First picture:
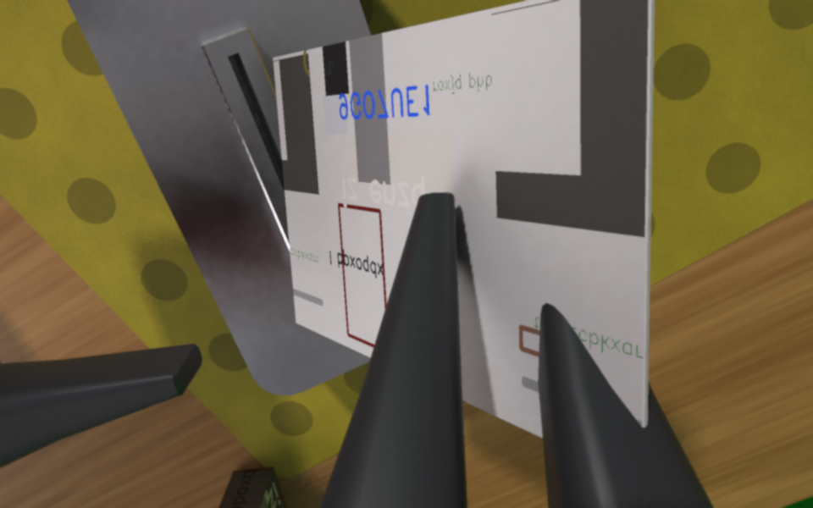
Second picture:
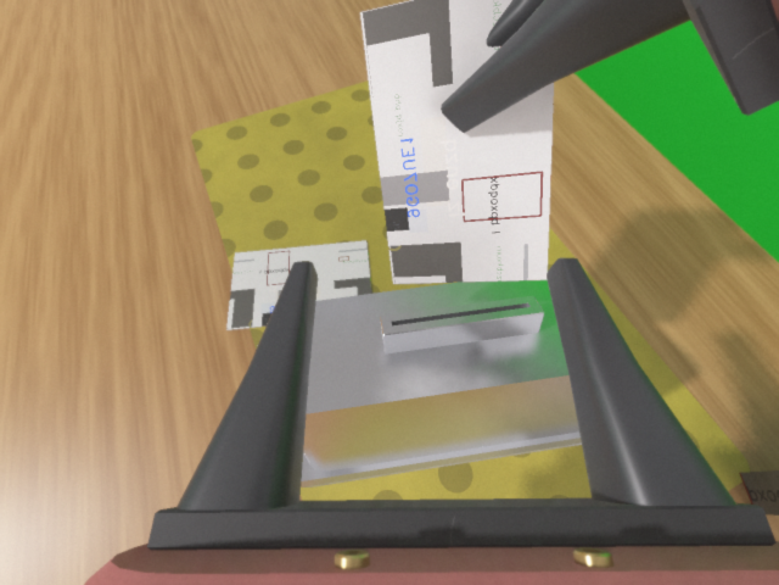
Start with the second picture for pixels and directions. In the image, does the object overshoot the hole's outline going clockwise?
Yes.

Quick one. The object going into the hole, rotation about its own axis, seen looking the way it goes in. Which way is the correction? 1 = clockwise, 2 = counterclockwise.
2

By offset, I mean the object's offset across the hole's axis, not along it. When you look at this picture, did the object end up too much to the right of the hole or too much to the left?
right

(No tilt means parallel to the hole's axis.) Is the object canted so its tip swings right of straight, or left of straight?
Right

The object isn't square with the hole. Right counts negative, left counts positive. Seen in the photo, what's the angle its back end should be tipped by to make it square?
-7°

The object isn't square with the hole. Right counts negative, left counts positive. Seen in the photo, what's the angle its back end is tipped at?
7°

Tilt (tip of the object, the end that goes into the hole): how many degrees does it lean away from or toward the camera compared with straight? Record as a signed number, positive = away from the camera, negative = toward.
-19°

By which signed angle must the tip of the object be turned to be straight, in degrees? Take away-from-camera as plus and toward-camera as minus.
+19°

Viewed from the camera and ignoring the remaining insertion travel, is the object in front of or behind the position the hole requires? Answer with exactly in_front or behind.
in_front

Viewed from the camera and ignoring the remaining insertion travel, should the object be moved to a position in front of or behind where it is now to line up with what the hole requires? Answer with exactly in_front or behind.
behind
